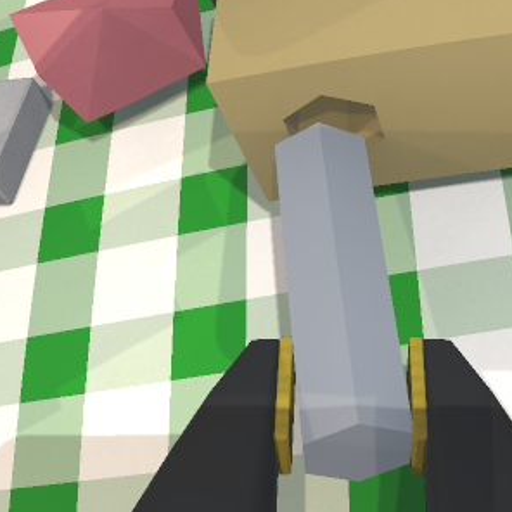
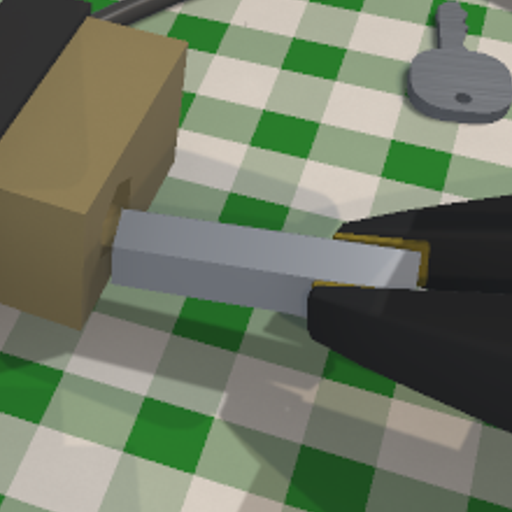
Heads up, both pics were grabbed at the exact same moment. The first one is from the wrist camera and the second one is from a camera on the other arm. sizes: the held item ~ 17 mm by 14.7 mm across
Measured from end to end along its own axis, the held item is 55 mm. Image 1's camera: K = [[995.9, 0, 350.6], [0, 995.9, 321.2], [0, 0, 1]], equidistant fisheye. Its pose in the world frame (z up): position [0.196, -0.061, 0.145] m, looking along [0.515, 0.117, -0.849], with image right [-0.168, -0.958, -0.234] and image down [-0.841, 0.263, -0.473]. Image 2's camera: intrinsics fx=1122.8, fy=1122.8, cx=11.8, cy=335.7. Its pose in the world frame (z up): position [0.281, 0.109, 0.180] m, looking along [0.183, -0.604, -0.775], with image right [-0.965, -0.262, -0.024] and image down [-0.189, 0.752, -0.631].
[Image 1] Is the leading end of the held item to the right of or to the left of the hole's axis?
Left
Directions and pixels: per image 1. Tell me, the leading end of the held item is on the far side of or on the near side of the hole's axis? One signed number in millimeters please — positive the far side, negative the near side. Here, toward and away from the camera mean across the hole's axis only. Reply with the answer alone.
4.6
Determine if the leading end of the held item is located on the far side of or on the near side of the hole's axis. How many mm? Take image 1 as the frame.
4.6 mm to the far side
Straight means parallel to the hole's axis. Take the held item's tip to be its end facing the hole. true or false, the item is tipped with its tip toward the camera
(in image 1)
false
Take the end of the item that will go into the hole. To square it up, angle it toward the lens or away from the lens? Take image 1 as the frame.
Toward the lens
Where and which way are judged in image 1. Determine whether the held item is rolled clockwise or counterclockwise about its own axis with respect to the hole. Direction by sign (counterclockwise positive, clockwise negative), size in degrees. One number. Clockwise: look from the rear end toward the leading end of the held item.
-14
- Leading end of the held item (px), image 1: [320, 159]
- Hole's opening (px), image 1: [334, 129]
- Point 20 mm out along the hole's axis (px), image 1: [333, 229]
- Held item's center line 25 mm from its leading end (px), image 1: [335, 276]
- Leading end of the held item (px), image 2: [120, 246]
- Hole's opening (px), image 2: [115, 217]
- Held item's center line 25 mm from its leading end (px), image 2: [248, 266]
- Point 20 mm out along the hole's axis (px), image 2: [212, 247]
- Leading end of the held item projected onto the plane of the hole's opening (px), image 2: [108, 242]
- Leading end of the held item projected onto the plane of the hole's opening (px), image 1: [320, 146]
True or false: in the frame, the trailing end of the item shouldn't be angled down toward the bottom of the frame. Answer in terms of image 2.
False
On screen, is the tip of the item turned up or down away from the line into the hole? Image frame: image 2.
down
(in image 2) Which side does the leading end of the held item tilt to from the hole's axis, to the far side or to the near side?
Near side
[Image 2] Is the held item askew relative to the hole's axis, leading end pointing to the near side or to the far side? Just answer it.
Near side
